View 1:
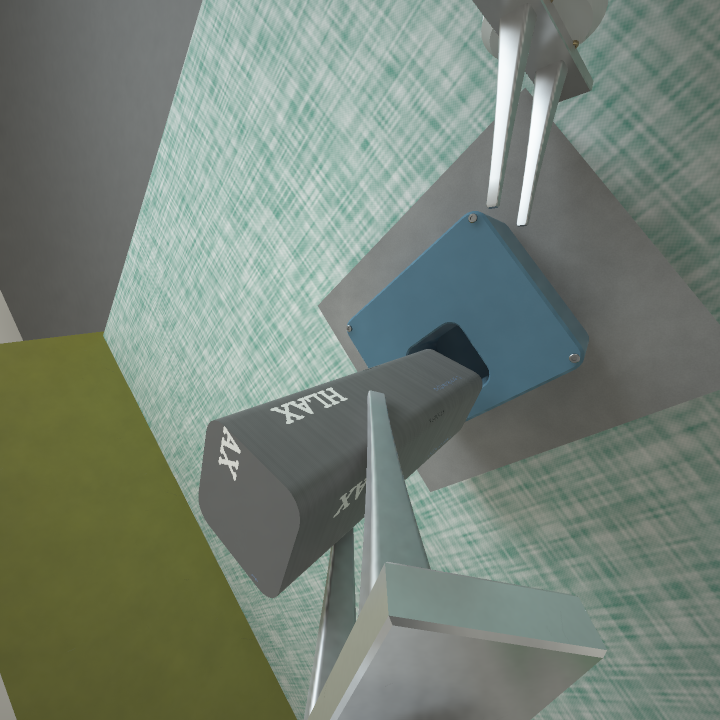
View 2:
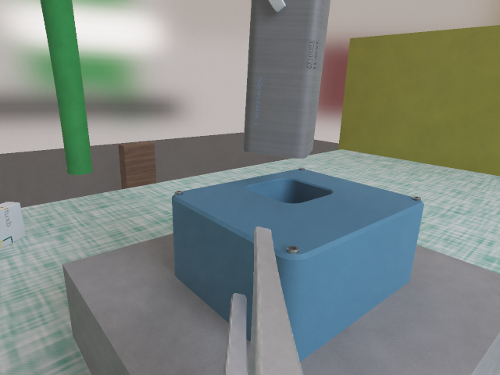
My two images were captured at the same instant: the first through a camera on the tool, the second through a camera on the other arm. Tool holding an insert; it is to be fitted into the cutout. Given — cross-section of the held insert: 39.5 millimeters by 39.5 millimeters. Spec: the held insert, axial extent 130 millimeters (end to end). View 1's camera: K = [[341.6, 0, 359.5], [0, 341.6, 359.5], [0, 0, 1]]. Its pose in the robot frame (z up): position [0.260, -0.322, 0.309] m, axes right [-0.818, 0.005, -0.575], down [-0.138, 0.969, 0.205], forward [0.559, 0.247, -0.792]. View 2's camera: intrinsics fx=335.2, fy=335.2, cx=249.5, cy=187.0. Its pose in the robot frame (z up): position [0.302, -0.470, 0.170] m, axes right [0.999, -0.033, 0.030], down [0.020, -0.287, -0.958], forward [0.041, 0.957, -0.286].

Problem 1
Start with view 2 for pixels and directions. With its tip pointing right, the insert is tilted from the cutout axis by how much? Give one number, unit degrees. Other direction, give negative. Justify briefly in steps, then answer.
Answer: Tip at (279, 149)
50 mm back along its center line: (286, 67)
If it were straight, that would be at (283, 67)
The difference has a component of 2.8 px right
At about 1.68 px/mm, that's 2.8 / 1.68 = 1.7 mm
Its back end leans asin(1.7 / 50) = 2° that way, so its tip points left
So: -2

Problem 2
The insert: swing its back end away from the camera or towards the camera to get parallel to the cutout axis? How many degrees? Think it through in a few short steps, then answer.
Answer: If it were straight, the insert would be seen about 80° from end-on
It's seen about 79° from end-on
Its back end leans 80 - 79 = 1° towards the camera, so its tip points away from the camera
So: away, 1°

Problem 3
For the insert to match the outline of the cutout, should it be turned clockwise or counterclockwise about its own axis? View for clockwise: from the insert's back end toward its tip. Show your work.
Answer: Across its tip, its midline runs from (250, 146) to (309, 153)
Matched to the cutout, that would run from (258, 144) to (302, 155)
So it's rolled about 31° counterclockwise
So: clockwise

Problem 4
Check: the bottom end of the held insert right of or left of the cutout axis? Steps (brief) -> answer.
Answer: Tip at (279, 149), cutout at (289, 189)
Gap along the axis ≈ 23.9 mm
Pushed straight in, it lands at (277, 185)
Its miss has a component of 12.2 px left
Scale that way ≈ 1.54 px/mm
Offset = 12.2 / 1.54 = 7.9 mm
So: left

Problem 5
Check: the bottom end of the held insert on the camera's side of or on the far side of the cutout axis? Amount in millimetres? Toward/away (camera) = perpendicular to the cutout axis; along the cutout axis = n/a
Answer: far side, 7.3 mm

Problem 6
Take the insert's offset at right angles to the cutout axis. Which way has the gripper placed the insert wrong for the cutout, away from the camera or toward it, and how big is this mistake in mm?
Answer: Away from the camera, 7.3 mm.
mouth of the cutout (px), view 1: (445, 365)
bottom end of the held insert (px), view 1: (439, 390)
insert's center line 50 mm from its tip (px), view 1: (394, 418)
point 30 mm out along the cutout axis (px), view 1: (424, 377)
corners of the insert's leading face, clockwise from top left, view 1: (423, 344), (487, 378), (456, 437), (400, 401)
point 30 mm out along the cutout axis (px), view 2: (292, 142)
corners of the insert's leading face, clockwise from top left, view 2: (239, 151), (258, 141), (314, 148), (304, 159)
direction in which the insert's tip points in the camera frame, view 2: [-0.06, 0.95, 0.31]
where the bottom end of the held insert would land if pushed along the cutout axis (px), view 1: (454, 380)

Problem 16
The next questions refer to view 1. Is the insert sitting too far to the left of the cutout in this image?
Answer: No

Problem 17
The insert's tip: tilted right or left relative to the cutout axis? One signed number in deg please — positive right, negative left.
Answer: 2
